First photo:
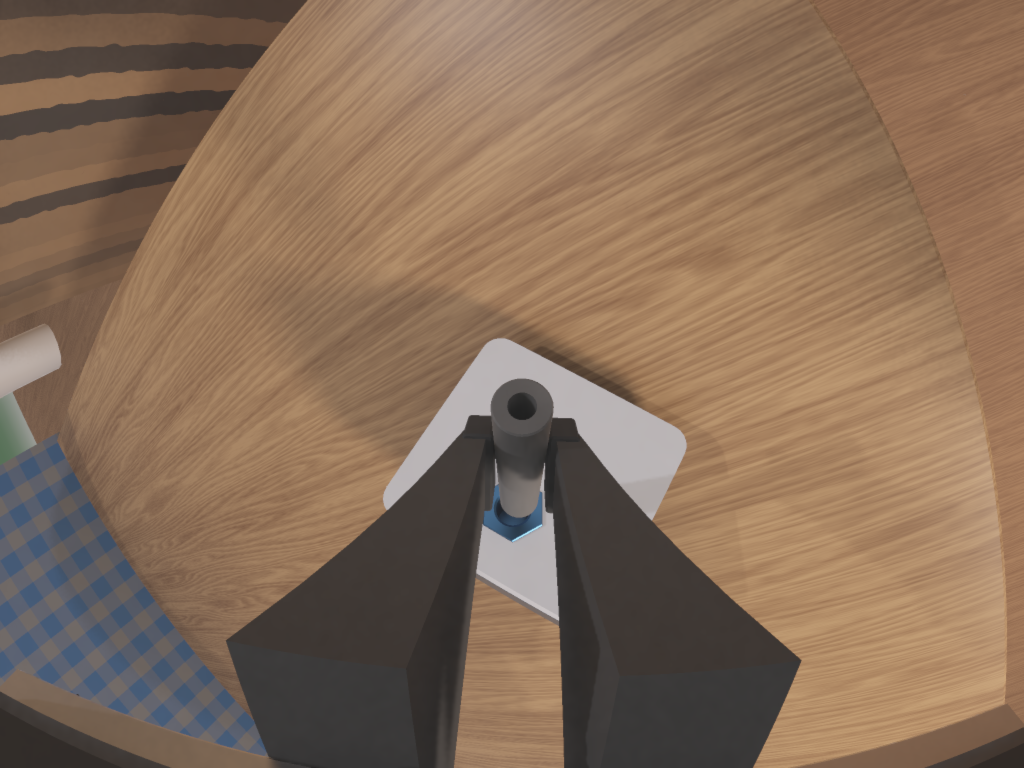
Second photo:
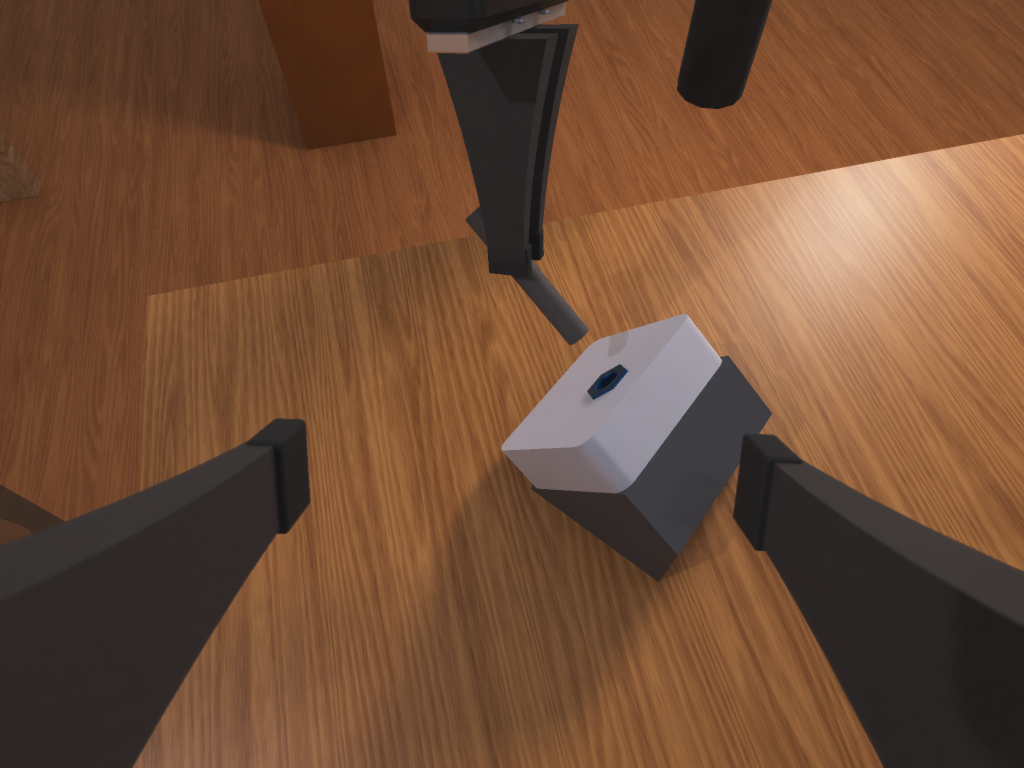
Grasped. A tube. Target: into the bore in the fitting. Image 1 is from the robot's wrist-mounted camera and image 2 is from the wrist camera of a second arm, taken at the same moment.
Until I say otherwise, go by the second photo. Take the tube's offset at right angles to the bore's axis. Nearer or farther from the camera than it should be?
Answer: farther

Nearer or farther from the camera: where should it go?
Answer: nearer

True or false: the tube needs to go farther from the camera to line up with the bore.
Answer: False

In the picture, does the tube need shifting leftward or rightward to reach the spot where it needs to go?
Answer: It needs shifting leftward.

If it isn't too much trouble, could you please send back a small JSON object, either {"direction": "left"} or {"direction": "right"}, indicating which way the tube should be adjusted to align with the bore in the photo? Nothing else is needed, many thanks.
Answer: {"direction": "left"}
